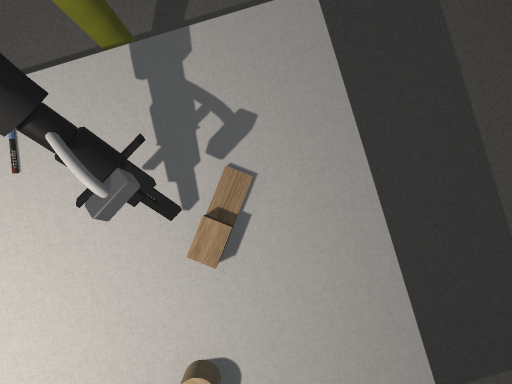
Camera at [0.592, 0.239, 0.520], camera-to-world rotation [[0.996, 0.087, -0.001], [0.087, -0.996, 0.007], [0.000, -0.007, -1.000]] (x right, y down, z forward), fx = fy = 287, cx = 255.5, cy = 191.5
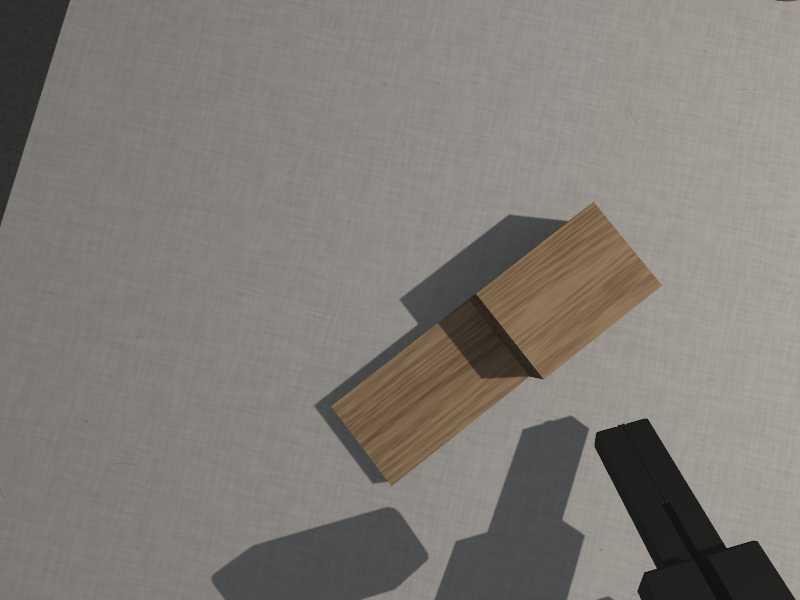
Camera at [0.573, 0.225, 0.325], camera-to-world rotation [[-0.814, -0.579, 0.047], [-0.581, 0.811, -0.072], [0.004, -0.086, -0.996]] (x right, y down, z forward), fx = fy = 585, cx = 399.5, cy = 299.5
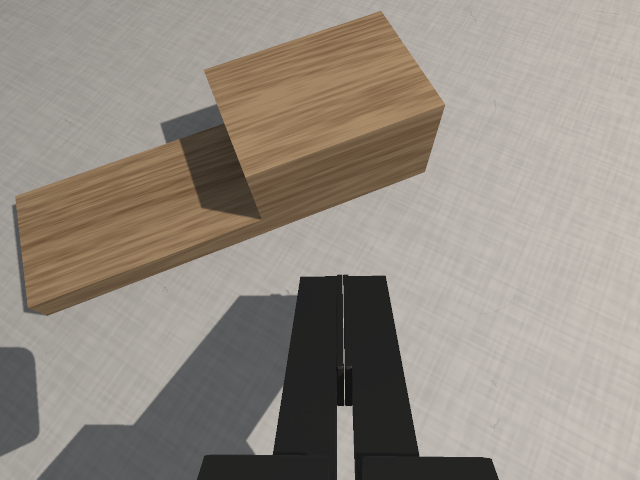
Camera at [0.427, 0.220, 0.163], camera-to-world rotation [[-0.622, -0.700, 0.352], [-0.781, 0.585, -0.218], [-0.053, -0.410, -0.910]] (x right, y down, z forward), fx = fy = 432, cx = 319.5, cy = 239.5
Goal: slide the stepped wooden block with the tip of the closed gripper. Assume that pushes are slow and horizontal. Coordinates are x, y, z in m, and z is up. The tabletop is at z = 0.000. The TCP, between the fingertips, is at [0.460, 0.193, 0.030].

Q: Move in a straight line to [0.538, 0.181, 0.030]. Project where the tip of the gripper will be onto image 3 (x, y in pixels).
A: [239, 123]

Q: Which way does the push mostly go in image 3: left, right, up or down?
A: up

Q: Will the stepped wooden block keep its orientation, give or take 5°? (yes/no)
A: no

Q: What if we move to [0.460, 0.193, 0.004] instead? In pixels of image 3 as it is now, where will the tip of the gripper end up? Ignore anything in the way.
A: [343, 312]

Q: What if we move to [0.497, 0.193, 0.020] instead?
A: [279, 225]

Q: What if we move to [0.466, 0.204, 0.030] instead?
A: [303, 297]
